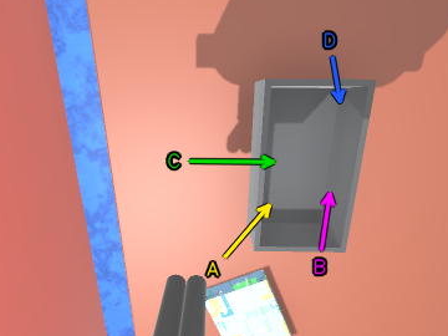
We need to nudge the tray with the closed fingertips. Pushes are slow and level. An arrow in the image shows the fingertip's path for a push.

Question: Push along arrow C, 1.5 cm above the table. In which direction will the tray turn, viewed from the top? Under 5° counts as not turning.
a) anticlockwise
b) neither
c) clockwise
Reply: b
